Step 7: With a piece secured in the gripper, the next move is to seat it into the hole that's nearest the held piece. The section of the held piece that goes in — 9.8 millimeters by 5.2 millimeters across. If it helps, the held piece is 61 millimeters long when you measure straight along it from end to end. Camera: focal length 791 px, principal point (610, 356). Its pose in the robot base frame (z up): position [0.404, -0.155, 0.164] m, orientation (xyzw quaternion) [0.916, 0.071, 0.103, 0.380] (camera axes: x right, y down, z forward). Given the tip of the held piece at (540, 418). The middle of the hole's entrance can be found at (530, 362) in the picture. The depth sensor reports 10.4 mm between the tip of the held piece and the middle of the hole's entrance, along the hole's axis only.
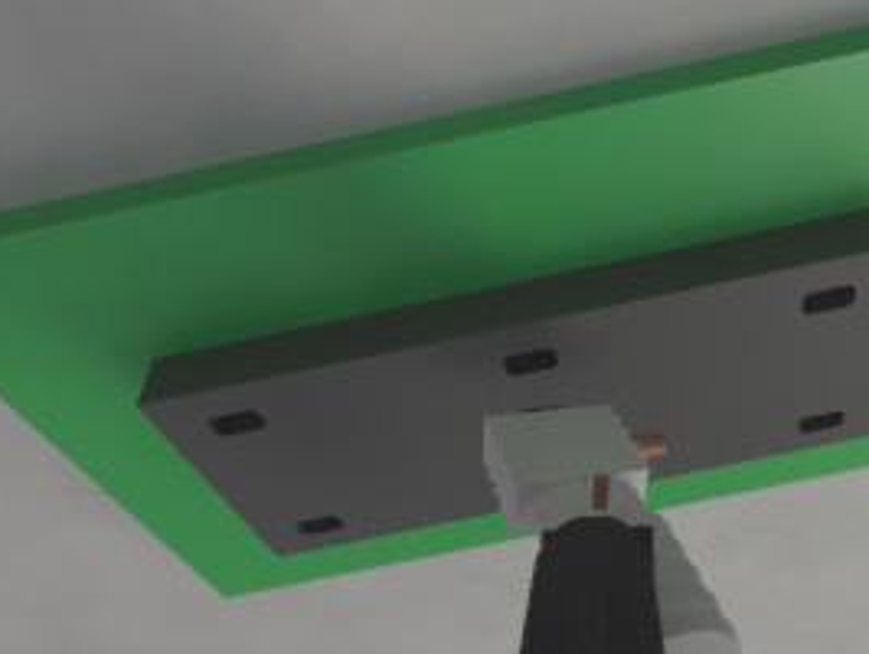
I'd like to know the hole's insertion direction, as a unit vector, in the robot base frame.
[0.00, 0.00, -1.00]

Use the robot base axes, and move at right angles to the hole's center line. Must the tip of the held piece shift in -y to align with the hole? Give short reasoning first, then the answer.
Move right ≈ -0.9 mm, along [0.98, 0.21, 0.00]
Move away from the camera ≈ -4.3 mm, along [0.21, -0.98, 0.00]
y: -0.9 × 0.21 + -4.3 × -0.98 = 4.0 mm
=> No

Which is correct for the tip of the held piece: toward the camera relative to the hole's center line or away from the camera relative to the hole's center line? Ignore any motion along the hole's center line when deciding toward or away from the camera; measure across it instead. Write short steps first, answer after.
Leading end at (540, 418), hole at (530, 362)
Gap along the axis ≈ 10.4 mm
Pushed straight in, it lands at (536, 377)
Its miss has a component of 15.4 px away from the camera
Scale that way ≈ 3.61 px/mm
Offset = 15.4 / 3.61 = 4.3 mm
=> Away

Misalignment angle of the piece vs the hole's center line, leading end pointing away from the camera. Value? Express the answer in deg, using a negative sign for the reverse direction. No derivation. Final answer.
17

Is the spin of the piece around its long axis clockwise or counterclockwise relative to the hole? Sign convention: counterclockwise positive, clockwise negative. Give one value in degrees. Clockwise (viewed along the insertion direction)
-19

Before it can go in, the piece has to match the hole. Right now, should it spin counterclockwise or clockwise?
counterclockwise

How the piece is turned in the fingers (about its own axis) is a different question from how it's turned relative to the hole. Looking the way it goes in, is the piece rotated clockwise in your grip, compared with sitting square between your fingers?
Yes

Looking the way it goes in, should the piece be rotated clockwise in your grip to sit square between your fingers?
No

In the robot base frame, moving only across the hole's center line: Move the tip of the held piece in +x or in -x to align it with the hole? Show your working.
Move right ≈ -0.9 mm, along [0.98, 0.21, 0.00]
Move away from the camera ≈ -4.3 mm, along [0.21, -0.98, 0.00]
x: -0.9 × 0.98 + -4.3 × 0.21 = -1.8 mm
=> -x

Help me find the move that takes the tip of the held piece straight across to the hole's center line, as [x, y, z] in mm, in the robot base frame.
[-1.7, 4.0, 0.0]

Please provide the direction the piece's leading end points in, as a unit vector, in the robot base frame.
[-0.15, -0.32, -0.94]

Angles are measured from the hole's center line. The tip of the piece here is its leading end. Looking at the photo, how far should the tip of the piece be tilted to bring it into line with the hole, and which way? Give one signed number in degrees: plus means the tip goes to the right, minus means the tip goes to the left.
12°
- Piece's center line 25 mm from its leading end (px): (582, 500)
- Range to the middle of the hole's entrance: 15.0 cm
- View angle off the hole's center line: 46 deg
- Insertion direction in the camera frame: [-0.14, -0.71, 0.69]
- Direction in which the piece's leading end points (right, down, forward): [-0.34, -0.45, 0.83]
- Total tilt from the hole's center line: 21 deg
